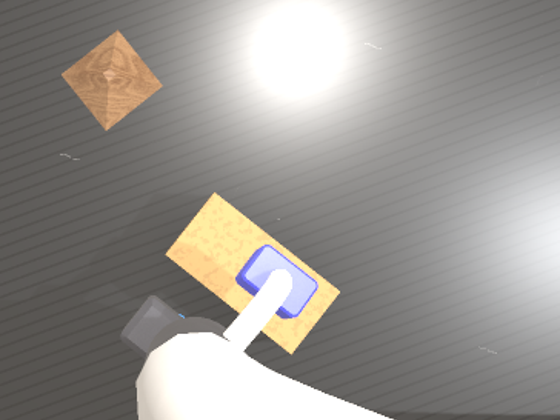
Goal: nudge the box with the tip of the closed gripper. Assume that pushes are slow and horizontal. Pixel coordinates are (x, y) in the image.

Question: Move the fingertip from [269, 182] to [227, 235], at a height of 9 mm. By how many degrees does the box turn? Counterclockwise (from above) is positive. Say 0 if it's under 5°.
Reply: 19
